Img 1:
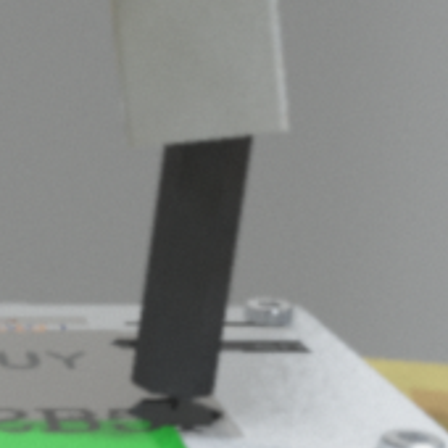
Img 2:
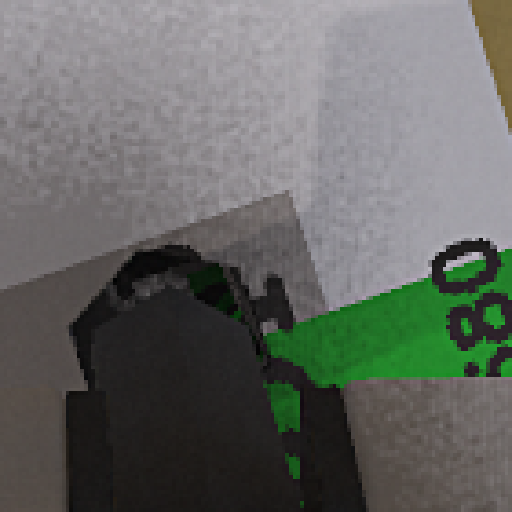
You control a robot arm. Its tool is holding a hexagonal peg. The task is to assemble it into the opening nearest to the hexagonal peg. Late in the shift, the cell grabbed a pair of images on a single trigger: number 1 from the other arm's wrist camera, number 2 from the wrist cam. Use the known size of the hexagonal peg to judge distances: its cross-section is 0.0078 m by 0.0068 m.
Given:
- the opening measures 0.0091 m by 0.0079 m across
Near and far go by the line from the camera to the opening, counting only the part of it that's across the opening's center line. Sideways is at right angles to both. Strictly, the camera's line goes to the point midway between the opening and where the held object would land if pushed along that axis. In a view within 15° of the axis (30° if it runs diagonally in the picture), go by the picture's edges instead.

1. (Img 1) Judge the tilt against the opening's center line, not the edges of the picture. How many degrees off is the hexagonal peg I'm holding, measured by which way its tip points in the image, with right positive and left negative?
-5°
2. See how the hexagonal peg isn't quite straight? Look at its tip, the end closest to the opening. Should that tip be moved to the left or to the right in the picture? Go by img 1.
Right
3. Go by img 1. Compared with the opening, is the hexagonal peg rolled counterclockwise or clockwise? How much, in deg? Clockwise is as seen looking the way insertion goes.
clockwise, 16°
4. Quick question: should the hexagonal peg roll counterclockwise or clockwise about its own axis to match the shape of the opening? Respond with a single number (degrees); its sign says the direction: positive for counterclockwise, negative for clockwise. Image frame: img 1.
16
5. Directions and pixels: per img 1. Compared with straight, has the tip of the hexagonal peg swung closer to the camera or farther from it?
closer
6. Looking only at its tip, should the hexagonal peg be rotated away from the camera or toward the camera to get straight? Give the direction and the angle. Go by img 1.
Away from the camera, 6°
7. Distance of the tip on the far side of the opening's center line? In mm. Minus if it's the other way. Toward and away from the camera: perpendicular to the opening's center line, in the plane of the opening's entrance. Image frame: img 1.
0
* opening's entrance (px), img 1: (175, 412)
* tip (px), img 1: (171, 391)
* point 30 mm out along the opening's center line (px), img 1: (196, 85)
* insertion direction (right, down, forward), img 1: [-0.04, 0.97, 0.24]
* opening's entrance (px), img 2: (170, 345)
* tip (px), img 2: (171, 371)
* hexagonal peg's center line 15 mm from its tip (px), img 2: (191, 480)
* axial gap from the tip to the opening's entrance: 2 mm
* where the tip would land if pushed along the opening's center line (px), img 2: (165, 356)
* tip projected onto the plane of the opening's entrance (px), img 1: (170, 410)
